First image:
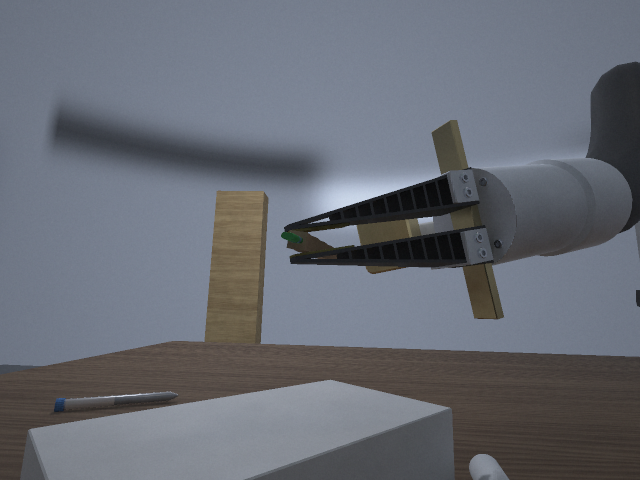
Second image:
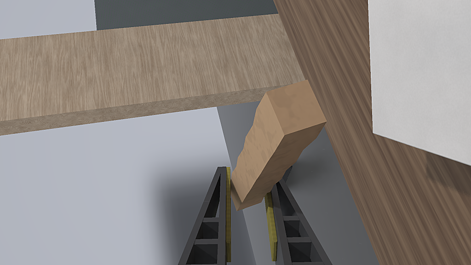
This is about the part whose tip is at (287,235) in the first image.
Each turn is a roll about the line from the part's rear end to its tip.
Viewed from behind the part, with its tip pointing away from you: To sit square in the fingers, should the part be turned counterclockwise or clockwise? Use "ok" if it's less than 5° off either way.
Clockwise
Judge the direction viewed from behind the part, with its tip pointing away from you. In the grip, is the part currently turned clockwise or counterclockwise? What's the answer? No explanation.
Counterclockwise
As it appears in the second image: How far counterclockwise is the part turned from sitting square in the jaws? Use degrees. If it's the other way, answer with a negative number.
19
